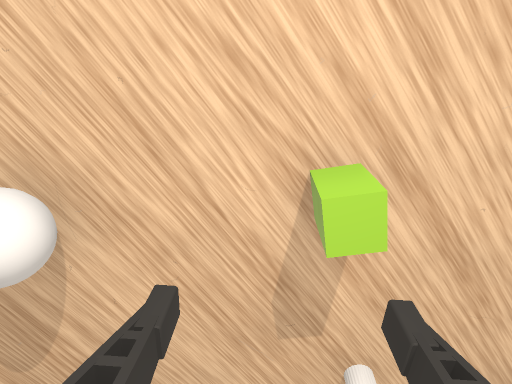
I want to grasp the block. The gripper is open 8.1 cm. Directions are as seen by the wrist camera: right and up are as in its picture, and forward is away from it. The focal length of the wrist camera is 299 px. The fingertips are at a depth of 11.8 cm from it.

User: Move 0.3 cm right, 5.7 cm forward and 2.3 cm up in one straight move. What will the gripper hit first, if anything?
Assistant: The block

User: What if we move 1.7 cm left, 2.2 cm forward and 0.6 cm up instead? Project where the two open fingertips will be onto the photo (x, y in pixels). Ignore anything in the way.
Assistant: (154, 271) and (327, 281)

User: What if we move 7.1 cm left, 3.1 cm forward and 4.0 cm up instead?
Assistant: (53, 198) and (213, 207)
